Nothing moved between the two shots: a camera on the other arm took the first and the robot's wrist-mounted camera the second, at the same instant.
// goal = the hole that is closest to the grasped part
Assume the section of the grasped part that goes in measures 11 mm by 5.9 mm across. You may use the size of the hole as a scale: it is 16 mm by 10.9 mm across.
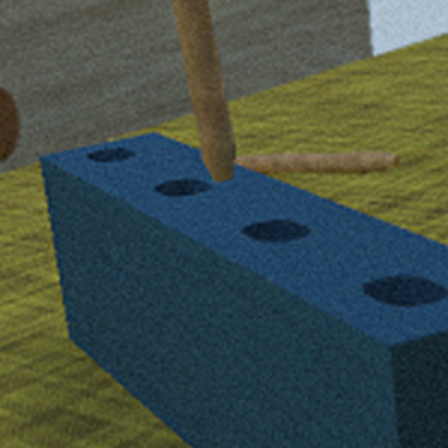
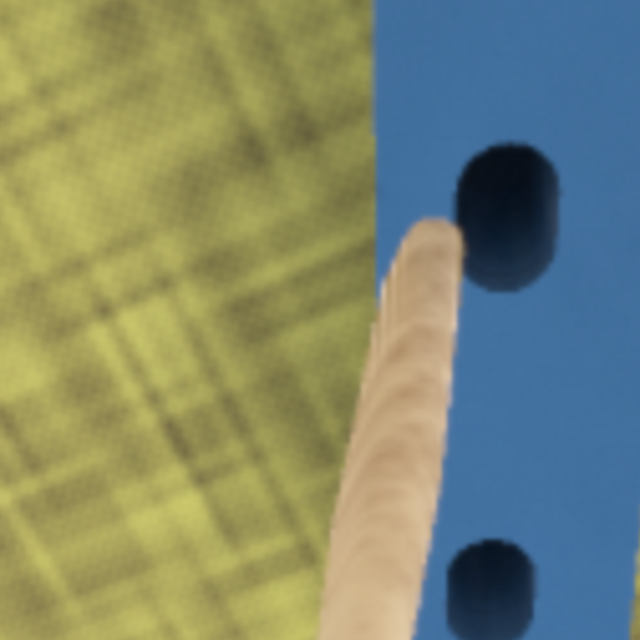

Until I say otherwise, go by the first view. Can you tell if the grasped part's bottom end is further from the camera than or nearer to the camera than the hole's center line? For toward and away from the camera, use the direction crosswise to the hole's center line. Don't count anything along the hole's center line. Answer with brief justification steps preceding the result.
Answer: The first view: leading end at (223, 176), hole at (275, 230)
The second view: leading end at (424, 256), hole at (506, 219)
Let g be the gap along the axis, d the offset away from the first view's camera, and s the offset to the right in the first view
s ≈ -8.4 mm
In the first view it looks 10.9 mm out along the axis: 0.96 g + 0.27 d = 10.9
In the second view it looks 1.7 mm out along the axis: 0.32 g - 0.78 d + 0.54 s = 1.7
Solving: g = 12.2 mm, d = -3.0 mm
So: nearer
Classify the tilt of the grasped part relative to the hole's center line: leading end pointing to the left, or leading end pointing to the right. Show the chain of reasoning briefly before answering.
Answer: Leading end at (223, 176)
30 mm back along its center line: (192, 11)
If it were straight, that would be at (203, 9)
The difference has a component of 10.9 px to the left
At about 5.72 px/mm, that's 10.9 / 5.72 = 1.9 mm
Its rear end leans asin(1.9 / 30) = 4° that way, so its leading end points to the right
So: right
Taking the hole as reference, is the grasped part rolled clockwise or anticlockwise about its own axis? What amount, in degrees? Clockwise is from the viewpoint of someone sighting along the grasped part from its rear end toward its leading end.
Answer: clockwise, 25°
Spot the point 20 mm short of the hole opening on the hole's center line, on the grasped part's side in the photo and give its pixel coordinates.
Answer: (264, 124)
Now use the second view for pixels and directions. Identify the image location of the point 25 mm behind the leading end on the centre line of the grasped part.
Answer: (408, 356)
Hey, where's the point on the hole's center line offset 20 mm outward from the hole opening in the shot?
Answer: (517, 288)
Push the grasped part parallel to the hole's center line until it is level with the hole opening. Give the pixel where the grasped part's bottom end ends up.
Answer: (422, 216)
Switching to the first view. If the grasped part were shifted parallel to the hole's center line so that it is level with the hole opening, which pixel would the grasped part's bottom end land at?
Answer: (231, 240)
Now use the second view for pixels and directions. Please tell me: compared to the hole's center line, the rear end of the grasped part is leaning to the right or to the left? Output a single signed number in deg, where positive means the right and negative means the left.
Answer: -4
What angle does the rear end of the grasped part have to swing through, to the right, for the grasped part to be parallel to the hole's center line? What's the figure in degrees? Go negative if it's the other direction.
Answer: 4
